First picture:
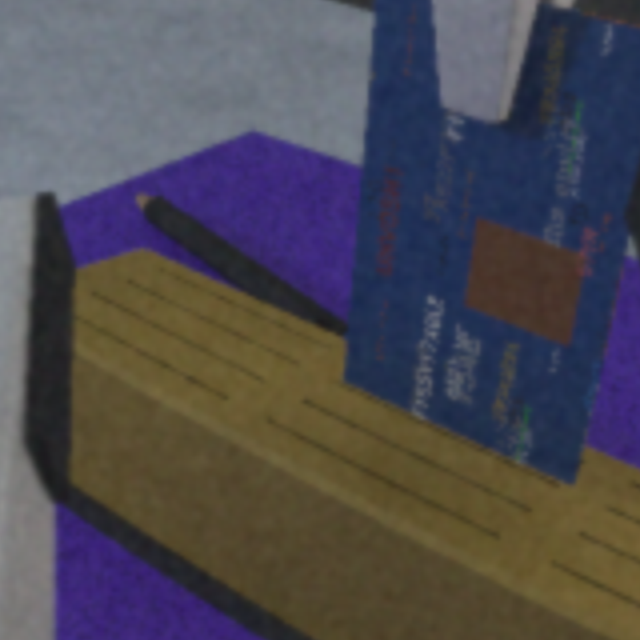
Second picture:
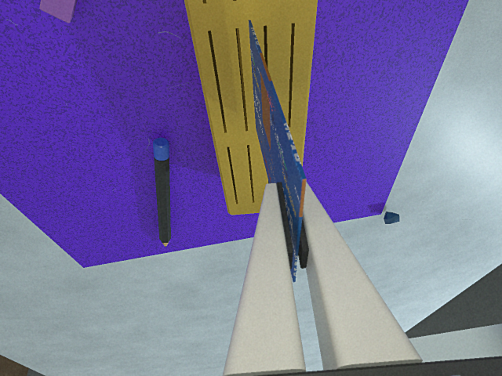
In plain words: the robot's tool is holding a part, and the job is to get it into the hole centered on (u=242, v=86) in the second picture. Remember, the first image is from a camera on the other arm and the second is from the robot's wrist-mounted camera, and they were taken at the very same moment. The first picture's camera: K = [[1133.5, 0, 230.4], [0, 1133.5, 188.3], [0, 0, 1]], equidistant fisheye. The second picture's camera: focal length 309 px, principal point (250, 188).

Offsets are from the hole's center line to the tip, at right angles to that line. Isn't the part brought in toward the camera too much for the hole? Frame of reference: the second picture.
Yes
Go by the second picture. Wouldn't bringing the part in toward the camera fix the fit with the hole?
No
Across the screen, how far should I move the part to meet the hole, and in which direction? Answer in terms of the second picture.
5.3 mm to the left
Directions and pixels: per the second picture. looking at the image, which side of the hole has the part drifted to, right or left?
right
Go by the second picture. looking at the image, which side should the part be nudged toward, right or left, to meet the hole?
left
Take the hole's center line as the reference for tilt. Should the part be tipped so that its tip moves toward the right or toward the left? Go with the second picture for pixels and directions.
Its tip should move toward the right.
